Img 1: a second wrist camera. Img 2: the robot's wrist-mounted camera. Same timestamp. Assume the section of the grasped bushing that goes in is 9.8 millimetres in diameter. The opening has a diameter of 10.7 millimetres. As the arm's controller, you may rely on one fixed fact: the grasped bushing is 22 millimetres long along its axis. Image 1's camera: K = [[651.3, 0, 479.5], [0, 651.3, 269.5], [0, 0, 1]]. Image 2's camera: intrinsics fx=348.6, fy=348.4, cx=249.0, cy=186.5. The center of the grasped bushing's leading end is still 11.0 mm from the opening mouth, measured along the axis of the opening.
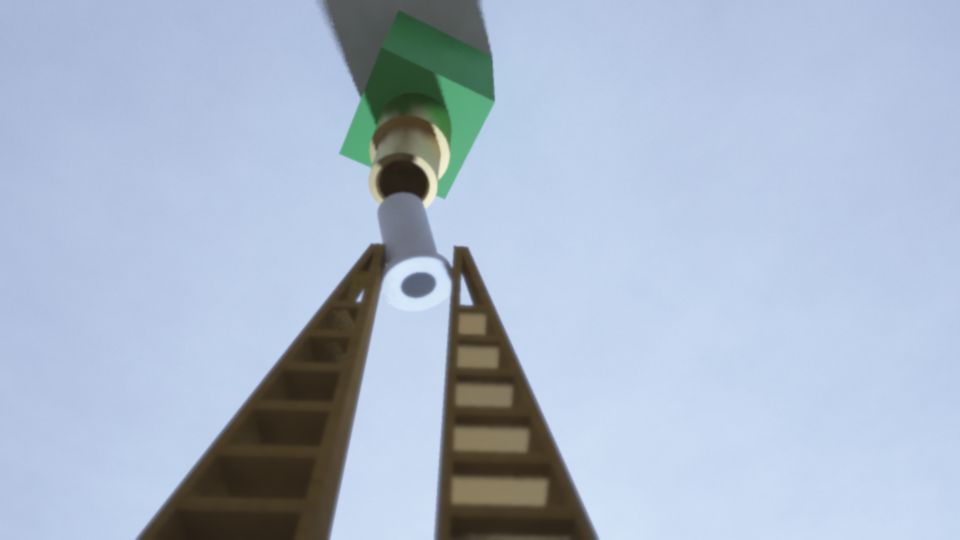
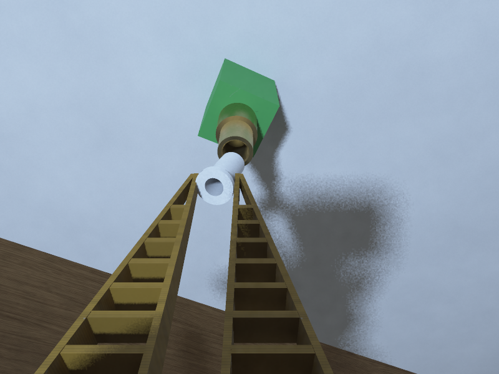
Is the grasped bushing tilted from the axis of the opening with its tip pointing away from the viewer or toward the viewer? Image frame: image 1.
Toward
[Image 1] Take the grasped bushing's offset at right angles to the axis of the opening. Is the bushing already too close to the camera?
No
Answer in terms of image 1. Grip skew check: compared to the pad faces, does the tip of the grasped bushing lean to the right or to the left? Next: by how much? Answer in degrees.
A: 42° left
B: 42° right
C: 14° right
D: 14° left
D
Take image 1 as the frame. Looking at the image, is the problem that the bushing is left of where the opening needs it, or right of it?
It's right of it.
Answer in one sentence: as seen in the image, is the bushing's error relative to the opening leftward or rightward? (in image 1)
Its error is rightward.
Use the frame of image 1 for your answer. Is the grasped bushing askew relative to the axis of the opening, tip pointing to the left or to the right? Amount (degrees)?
15° left
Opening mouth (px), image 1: (402, 184)
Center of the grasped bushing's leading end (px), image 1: (401, 212)
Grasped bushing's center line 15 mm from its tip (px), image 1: (412, 260)
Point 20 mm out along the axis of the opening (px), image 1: (392, 231)
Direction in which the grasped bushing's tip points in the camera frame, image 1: [-0.23, -0.66, 0.71]
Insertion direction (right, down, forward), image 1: [0.00, -0.55, 0.83]
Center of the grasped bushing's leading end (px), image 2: (232, 164)
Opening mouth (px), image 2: (235, 152)
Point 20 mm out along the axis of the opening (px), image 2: (233, 178)
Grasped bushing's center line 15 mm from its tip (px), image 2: (220, 179)
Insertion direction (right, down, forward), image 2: [0.00, -0.55, 0.83]
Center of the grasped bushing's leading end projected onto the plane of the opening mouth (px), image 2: (233, 150)
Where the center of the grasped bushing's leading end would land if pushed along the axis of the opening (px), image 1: (406, 188)
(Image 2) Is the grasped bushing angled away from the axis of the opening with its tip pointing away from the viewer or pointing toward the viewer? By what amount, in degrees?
8° away
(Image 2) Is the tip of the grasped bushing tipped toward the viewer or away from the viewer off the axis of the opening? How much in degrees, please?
8° away
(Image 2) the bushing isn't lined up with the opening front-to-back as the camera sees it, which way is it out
forward, toward the camera
